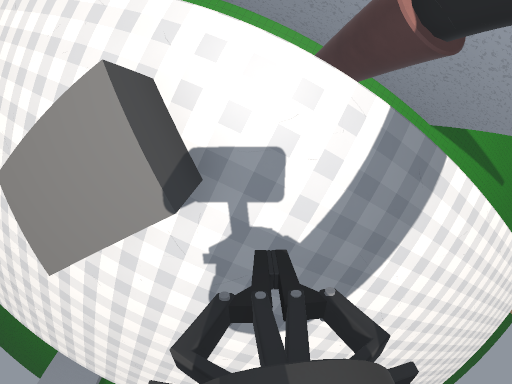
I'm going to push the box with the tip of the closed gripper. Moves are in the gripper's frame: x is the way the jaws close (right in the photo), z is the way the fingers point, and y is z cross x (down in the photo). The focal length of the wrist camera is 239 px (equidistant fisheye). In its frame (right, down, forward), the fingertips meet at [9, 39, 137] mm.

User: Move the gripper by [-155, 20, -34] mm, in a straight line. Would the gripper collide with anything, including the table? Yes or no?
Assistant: No

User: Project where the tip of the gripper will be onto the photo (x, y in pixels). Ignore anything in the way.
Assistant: [43, 293]

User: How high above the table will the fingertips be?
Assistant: 99 mm

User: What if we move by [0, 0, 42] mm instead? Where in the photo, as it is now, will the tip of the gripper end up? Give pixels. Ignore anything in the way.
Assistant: [266, 227]

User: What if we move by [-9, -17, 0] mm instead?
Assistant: [255, 232]

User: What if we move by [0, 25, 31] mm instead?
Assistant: [267, 263]
